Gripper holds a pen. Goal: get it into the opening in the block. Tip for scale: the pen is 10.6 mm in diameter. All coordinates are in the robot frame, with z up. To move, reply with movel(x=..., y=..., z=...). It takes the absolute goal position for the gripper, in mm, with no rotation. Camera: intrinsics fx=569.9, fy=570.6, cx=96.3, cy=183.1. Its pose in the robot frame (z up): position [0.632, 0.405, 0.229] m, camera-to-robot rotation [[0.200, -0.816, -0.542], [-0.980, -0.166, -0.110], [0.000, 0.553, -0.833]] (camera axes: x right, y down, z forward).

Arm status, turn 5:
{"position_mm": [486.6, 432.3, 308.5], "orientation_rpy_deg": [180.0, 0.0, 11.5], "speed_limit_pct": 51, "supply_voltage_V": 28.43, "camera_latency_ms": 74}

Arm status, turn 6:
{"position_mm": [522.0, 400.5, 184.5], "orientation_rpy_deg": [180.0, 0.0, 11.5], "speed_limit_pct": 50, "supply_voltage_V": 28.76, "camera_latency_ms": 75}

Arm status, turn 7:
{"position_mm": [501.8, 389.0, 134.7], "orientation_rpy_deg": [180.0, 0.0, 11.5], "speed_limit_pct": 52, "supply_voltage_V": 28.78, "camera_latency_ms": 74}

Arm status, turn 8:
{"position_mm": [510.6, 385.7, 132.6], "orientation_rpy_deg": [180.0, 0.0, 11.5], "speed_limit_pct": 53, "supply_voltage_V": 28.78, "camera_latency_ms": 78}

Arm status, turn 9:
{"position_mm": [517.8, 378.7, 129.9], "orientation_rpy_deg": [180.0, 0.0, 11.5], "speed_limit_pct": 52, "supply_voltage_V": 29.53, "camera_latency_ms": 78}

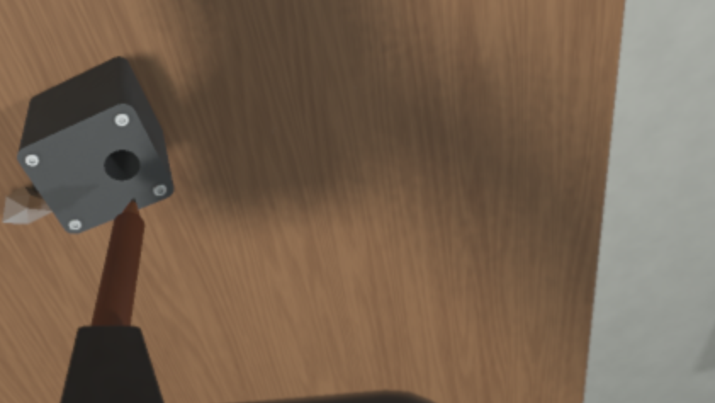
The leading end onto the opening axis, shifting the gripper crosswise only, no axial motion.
movel(x=519.6, y=382.7, z=129.9)

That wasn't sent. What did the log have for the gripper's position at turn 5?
[486.6, 432.3, 308.5]
